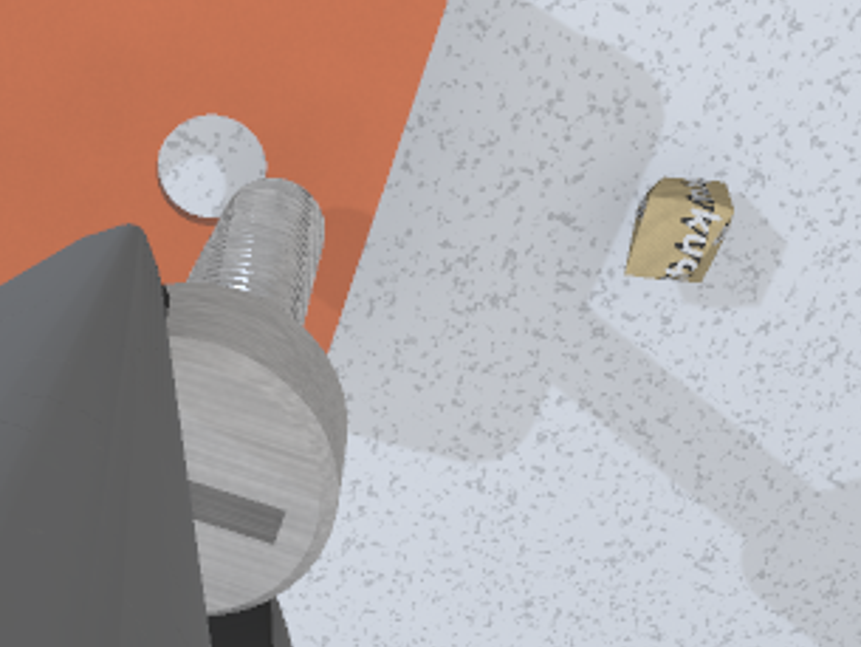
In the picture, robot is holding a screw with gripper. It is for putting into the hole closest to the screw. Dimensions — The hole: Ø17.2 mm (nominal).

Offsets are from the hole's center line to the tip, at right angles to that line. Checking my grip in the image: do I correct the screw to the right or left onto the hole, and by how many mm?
Left, 9.5 mm
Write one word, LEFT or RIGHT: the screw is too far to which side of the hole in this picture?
RIGHT
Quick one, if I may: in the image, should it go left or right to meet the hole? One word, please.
left
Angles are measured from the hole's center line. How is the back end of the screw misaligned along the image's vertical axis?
Tilted down
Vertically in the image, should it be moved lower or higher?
Higher
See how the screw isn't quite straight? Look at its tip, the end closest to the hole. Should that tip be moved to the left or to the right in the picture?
Left
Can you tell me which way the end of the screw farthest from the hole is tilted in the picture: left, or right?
Left
